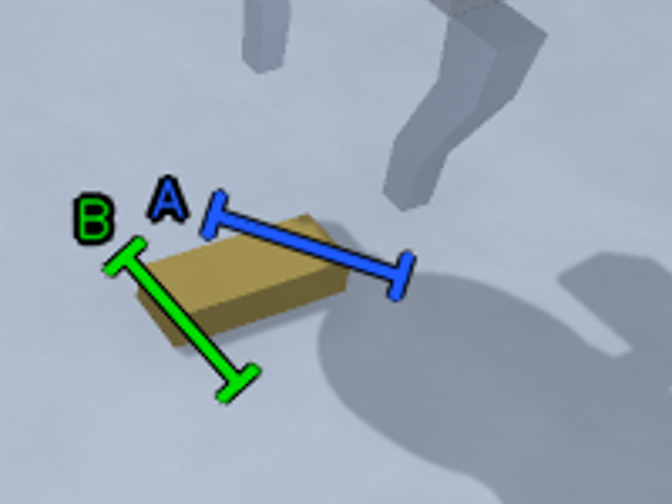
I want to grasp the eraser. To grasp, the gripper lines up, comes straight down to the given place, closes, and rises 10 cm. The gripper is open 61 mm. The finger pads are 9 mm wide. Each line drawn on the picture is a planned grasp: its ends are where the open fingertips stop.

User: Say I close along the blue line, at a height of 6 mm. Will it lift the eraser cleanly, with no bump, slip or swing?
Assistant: No.
